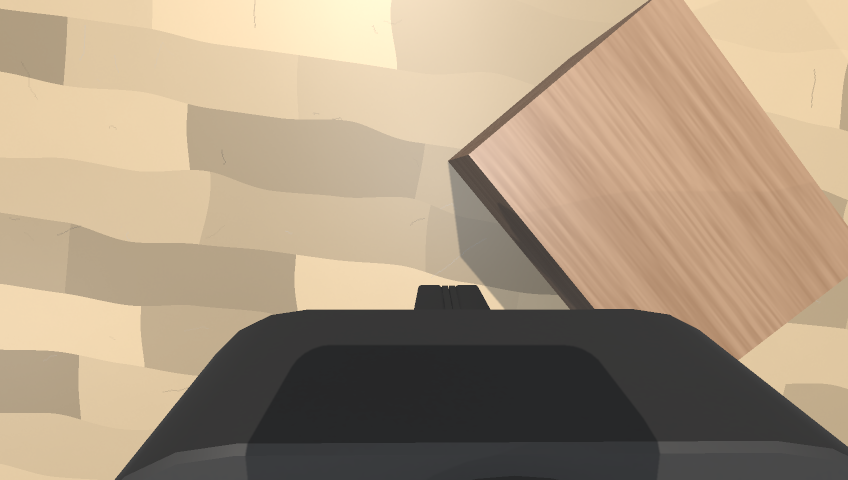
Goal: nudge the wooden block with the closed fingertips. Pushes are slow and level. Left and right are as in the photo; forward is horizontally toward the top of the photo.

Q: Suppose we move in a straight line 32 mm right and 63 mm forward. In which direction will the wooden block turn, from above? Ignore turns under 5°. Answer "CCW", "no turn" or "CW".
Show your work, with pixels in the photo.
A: The push goes from (448, 302) to (560, 90).
In the photo, it goes mostly up.
The center of mass is at (611, 198). Projected to the push's height, it's at (617, 199).
The push's line passes left of the center of mass.
Pushing up, left of the center of mass, turns it clockwise.
Answer: CW

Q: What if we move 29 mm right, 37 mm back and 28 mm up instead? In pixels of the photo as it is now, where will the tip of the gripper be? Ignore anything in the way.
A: (565, 469)
